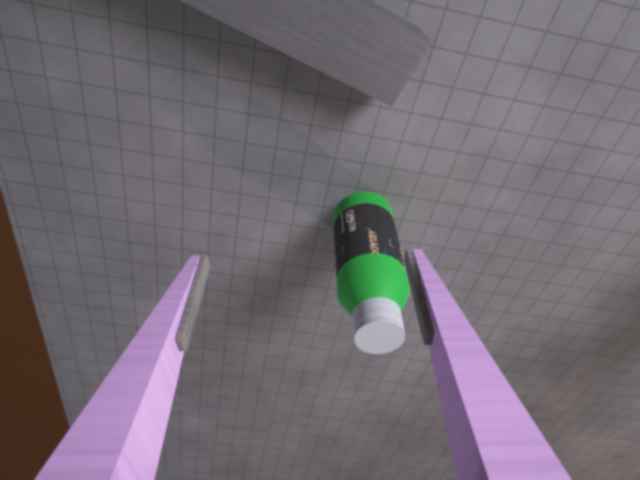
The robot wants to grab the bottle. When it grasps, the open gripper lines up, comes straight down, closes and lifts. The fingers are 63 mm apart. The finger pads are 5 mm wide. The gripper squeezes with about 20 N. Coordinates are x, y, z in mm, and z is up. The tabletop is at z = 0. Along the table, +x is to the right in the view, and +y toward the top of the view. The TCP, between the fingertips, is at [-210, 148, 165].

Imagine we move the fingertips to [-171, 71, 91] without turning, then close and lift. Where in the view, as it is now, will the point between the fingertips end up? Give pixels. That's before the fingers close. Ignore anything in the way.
[381, 276]

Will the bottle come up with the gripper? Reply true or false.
false
